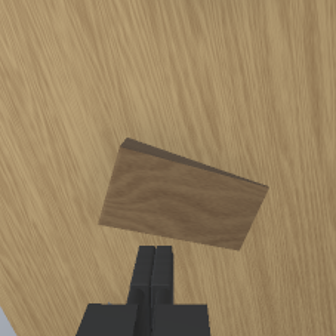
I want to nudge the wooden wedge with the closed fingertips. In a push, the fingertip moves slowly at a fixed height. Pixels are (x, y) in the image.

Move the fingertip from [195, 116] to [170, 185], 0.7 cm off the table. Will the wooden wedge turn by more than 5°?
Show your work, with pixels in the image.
In the image, it goes mostly down.
The center of mass is at [166, 195].
The push's line passes through the center of mass.
Pushing down, through the center of mass, slides it with almost no turn.
Answer: No.
